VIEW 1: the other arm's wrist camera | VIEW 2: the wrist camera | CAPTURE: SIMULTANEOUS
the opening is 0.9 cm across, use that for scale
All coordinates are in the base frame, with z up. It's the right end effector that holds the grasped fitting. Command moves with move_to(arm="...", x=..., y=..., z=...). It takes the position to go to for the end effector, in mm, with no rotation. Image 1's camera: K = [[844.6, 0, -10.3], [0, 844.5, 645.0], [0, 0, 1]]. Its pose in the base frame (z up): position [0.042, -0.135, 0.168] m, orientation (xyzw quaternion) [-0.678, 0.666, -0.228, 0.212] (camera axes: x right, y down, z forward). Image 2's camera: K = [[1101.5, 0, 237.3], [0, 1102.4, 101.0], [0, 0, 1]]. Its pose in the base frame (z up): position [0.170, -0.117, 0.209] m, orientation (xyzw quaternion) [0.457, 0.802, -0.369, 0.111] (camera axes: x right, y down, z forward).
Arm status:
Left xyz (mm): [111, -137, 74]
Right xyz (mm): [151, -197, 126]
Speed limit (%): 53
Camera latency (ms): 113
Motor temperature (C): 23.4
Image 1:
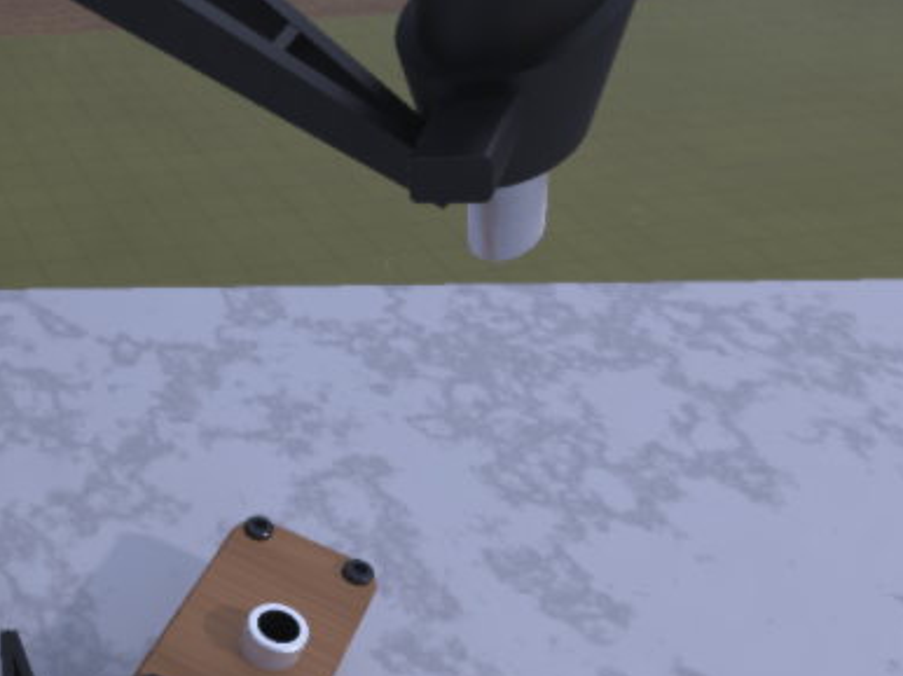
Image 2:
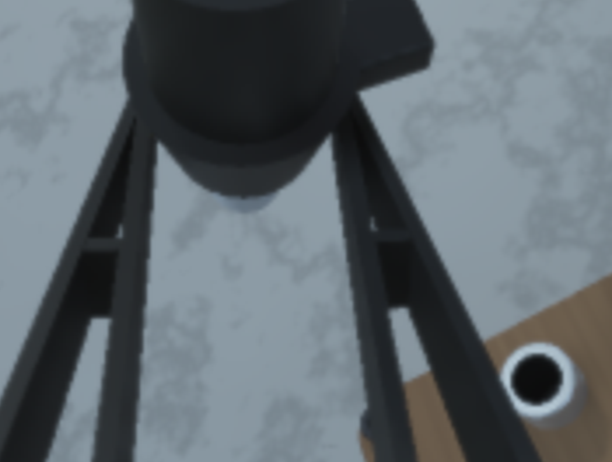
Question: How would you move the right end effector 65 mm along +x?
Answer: move_to(arm="right", x=216, y=-197, z=126)

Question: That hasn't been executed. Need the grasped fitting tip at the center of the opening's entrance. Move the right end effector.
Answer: move_to(arm="right", x=146, y=-189, z=46)
